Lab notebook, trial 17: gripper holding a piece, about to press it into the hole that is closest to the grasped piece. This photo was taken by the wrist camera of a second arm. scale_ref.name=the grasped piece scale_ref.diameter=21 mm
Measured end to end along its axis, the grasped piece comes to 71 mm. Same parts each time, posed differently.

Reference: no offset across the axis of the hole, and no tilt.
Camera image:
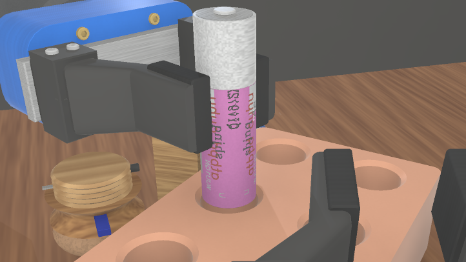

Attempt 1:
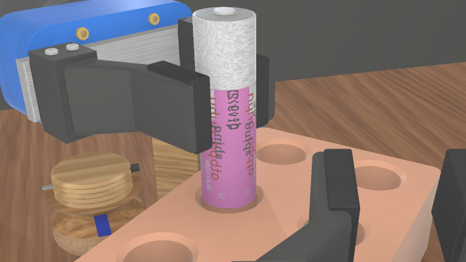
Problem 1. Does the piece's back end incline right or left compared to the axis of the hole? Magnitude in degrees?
0 degrees
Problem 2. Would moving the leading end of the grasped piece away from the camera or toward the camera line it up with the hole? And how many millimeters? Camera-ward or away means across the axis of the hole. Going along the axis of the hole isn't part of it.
away, 0.3 mm
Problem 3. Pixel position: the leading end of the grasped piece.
(229, 194)
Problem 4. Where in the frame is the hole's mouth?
(229, 194)

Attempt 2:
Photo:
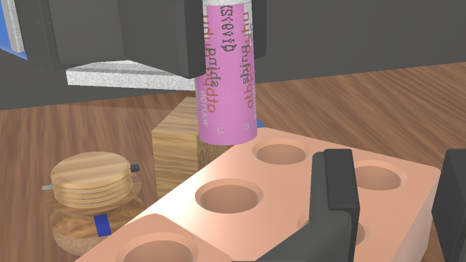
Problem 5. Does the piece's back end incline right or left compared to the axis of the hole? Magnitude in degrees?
left, 2 degrees
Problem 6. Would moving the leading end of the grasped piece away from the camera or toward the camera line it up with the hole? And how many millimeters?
away, 2.6 mm
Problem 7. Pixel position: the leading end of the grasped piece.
(228, 135)
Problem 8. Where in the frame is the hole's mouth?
(229, 194)

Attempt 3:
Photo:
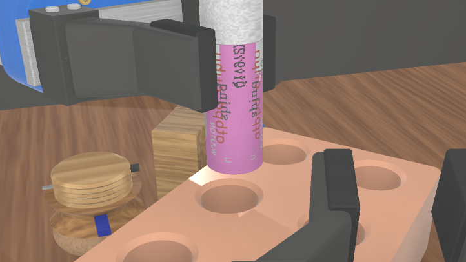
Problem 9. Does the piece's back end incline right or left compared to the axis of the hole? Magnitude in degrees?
0 degrees
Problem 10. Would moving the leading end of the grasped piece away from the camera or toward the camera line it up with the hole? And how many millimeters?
away, 1.2 mm
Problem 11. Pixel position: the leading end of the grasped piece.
(234, 162)
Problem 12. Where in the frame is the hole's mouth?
(229, 194)

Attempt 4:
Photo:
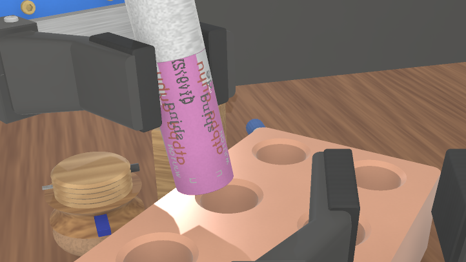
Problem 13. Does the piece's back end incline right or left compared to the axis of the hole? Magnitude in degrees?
left, 10 degrees
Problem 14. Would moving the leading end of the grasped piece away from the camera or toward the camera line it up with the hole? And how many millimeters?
away, 11.5 mm
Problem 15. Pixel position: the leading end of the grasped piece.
(205, 181)
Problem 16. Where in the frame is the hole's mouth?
(229, 194)

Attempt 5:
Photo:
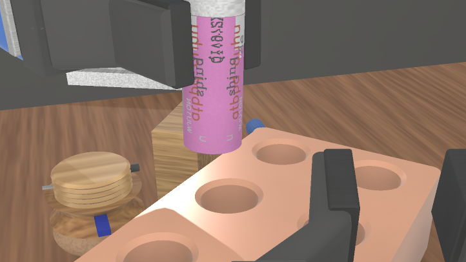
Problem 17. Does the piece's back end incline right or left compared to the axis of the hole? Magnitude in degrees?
right, 2 degrees
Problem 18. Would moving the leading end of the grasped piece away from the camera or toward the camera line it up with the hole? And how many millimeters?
away, 3.5 mm
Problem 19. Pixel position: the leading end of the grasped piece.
(212, 142)
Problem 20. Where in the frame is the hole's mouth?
(229, 194)

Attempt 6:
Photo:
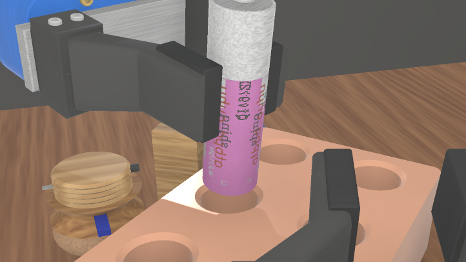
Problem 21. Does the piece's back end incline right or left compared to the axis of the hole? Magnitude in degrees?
right, 4 degrees
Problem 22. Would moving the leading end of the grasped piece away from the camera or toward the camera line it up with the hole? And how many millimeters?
away, 0.4 mm
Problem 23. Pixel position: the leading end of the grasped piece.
(229, 179)
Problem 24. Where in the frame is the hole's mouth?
(229, 194)

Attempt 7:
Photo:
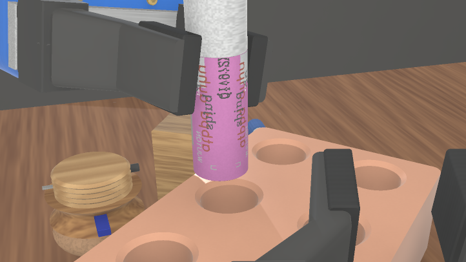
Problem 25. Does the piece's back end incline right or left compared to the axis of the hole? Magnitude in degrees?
0 degrees
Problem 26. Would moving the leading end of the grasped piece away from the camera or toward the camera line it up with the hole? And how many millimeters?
toward, 3.1 mm
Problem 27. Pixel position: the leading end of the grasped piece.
(221, 168)
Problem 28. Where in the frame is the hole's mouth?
(229, 194)
